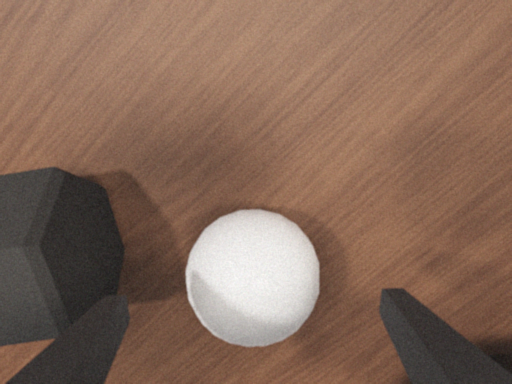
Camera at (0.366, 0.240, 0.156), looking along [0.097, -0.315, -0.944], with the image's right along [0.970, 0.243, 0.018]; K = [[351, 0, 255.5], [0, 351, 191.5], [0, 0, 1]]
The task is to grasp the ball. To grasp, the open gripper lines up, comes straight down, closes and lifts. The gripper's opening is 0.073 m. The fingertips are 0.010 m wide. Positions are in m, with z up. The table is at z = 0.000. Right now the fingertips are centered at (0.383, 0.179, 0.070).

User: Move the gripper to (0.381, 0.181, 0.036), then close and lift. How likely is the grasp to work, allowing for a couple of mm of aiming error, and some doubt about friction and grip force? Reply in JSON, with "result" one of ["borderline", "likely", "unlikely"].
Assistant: {"result": "unlikely"}

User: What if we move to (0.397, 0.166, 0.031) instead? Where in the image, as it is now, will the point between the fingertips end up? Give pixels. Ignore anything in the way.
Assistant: (278, 275)

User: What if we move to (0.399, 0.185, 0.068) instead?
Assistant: (313, 292)

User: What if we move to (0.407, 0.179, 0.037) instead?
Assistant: (313, 260)

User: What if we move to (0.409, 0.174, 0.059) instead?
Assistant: (327, 307)

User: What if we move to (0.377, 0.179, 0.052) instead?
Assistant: (237, 266)

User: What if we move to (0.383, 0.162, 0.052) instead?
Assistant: (242, 308)

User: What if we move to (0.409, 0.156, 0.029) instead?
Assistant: (300, 297)

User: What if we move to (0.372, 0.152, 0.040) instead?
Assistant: (210, 304)
